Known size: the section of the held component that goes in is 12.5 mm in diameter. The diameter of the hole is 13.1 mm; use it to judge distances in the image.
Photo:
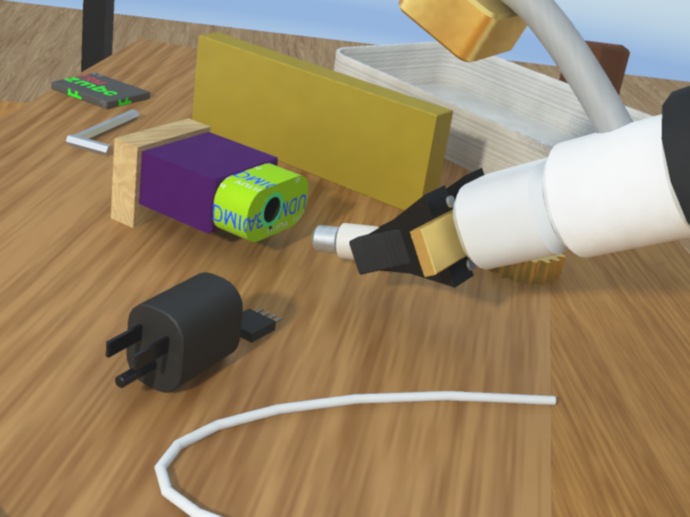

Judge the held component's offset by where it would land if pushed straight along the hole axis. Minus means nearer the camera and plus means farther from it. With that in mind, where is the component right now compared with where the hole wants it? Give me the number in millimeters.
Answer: +2.2 mm
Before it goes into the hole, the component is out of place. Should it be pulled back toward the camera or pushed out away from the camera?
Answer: Pulled back
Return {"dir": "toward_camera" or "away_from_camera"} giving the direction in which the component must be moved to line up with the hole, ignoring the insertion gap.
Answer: {"dir": "toward_camera"}
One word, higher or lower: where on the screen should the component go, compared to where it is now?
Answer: higher
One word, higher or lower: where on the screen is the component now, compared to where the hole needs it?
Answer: lower
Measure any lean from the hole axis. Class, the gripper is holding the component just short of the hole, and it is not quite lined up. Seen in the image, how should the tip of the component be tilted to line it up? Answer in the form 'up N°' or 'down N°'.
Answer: up 15°
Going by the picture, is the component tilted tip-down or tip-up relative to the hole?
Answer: tip-down
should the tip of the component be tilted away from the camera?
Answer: yes
